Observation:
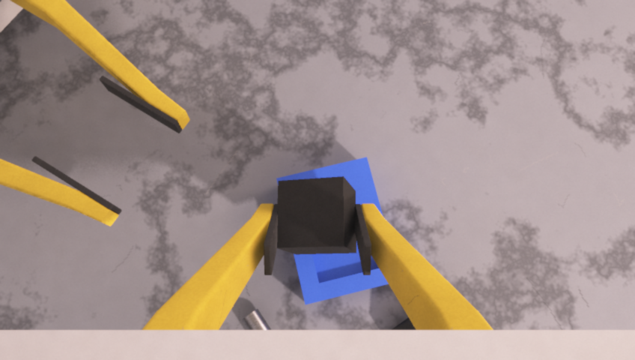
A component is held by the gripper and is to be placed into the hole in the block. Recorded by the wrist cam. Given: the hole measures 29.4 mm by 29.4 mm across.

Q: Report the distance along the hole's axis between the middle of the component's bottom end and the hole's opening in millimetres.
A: Hard to tell when looking along the axis: about 6 to 28 mm. A side view would help.
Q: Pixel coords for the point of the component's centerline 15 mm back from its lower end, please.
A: [316, 216]
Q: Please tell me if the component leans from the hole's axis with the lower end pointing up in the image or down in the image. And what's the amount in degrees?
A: 3° down
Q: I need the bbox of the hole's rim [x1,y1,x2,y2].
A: [303, 203, 383, 283]
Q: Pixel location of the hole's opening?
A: [343, 242]
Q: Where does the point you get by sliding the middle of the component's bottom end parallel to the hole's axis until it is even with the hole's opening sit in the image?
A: [325, 227]
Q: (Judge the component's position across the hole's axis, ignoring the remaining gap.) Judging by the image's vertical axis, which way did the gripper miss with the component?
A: Up
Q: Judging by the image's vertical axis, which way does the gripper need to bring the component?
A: Down
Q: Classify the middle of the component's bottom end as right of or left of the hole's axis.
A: Left
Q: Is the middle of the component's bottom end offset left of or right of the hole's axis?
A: Left
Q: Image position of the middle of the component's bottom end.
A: [325, 222]
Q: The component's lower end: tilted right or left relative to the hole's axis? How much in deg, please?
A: 16° right
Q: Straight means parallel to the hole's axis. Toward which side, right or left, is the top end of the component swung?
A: left
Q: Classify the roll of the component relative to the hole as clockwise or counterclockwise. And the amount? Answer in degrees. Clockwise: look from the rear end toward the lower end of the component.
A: 14° clockwise
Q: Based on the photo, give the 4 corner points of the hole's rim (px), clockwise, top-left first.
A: [303, 218], [366, 203], [383, 267], [319, 283]
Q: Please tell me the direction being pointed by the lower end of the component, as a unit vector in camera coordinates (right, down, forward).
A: [0.27, 0.25, 0.93]
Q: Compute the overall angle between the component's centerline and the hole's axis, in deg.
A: 16
